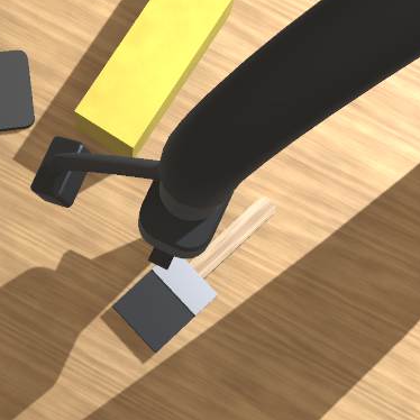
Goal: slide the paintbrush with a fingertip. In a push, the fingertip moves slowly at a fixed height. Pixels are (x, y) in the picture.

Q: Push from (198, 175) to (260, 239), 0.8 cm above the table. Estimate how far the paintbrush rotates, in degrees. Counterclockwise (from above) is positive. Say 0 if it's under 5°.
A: -19
